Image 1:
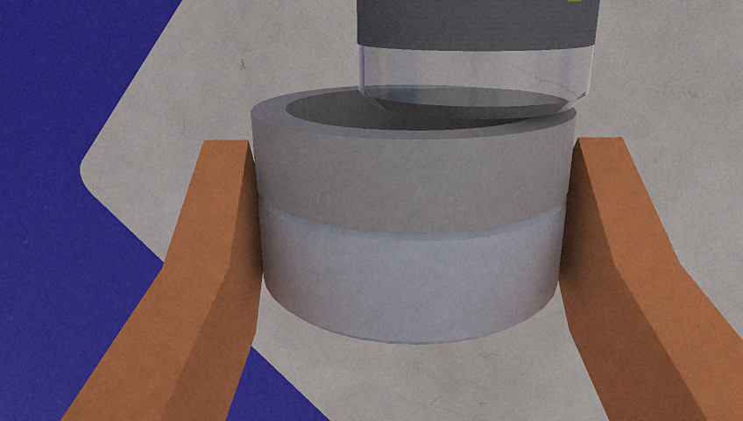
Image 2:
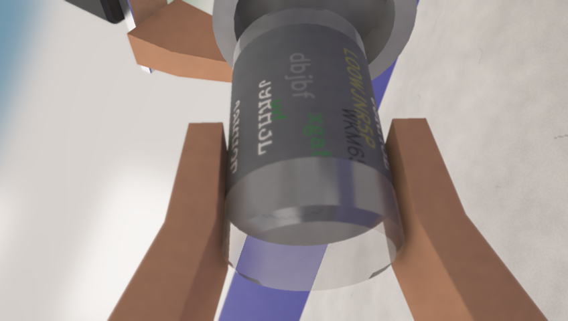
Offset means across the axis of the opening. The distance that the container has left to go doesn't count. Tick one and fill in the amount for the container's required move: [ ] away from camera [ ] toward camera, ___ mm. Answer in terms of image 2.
Toward camera, 9 mm

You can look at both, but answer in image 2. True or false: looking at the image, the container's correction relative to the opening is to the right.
True
